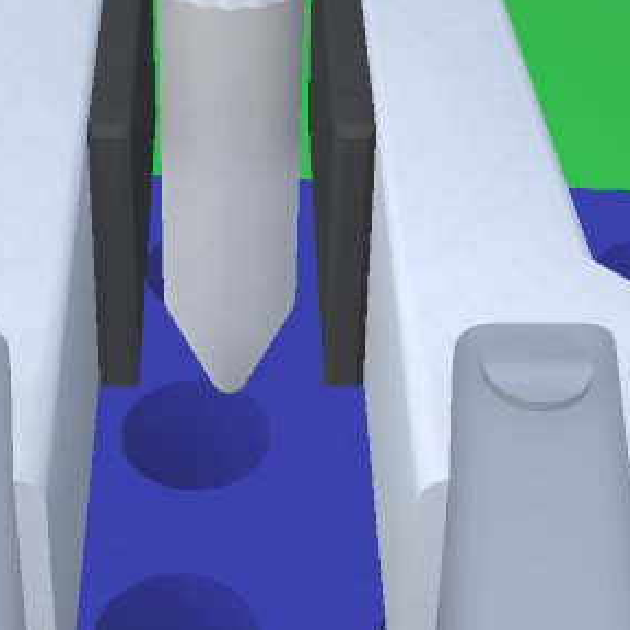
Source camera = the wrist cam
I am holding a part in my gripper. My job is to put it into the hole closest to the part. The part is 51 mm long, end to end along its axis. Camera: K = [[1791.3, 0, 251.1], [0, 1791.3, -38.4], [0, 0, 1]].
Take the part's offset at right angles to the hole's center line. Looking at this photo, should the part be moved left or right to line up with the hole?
It should be moved left.
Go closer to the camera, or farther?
Farther.
